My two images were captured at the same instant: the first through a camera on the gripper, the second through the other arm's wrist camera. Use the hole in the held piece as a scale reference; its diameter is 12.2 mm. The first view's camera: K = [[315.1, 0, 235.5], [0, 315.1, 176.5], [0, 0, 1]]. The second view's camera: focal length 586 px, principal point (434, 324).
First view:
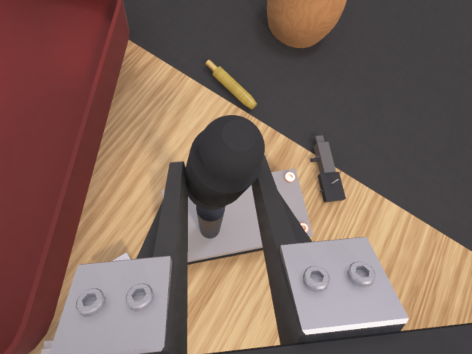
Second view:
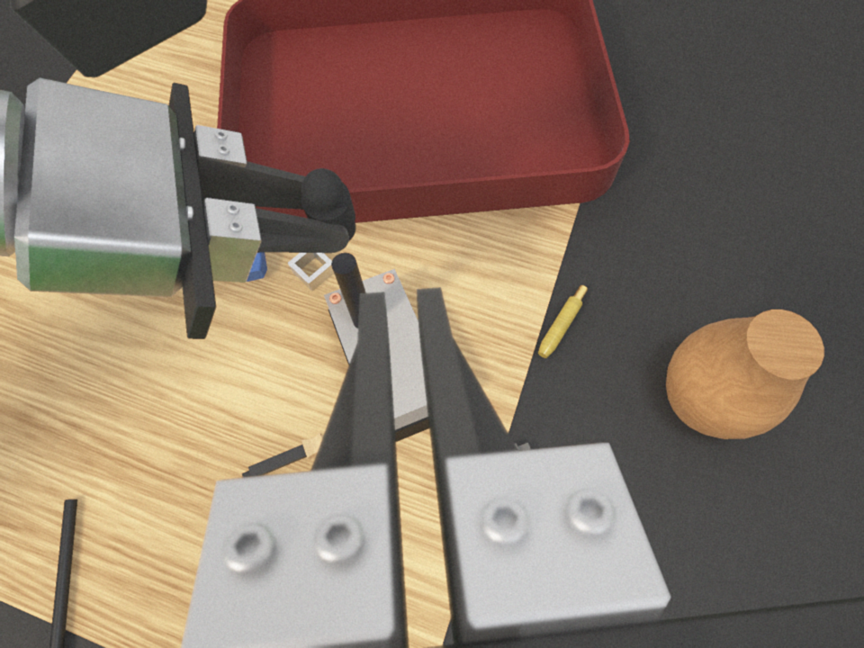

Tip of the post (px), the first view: (210, 207)
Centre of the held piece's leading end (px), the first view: (210, 185)
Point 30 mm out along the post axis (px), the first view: (211, 187)
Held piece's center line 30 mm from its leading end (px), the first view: (230, 150)
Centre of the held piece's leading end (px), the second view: (336, 228)
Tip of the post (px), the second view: (343, 263)
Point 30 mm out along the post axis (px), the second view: (330, 224)
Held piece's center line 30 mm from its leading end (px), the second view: (323, 191)
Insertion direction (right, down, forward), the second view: [0.05, 0.45, 0.89]
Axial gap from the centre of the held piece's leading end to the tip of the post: 26.6 mm
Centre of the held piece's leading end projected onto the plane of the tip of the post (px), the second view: (347, 262)
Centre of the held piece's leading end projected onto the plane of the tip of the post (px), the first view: (210, 203)

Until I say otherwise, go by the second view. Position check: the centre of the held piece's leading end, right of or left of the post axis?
Right

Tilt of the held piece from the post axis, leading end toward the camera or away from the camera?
Away

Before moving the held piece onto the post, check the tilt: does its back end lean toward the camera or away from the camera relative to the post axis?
Toward
